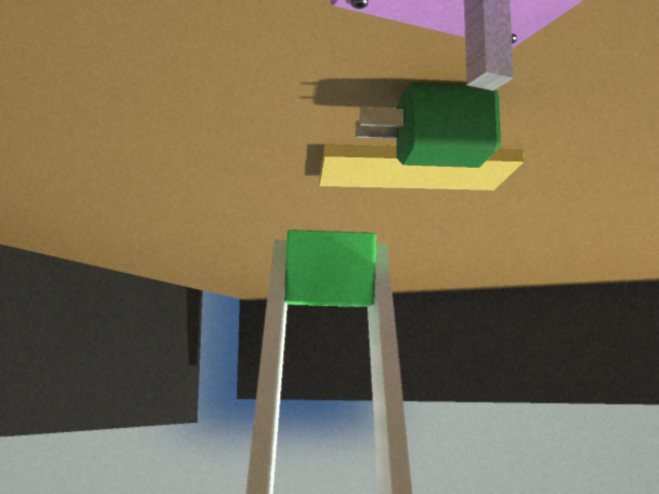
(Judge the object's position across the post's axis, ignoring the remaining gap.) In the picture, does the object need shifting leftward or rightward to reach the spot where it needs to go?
It needs shifting rightward.
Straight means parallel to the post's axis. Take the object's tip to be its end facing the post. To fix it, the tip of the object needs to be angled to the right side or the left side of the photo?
It needs to be angled to the left side.
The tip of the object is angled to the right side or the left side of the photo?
It is angled to the right side.
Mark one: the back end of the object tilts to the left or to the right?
left
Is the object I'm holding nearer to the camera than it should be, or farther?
It's farther than it should be.
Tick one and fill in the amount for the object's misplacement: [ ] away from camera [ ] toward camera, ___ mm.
Away from camera, 1 mm
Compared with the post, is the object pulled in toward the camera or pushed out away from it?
Pushed out
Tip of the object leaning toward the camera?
Yes
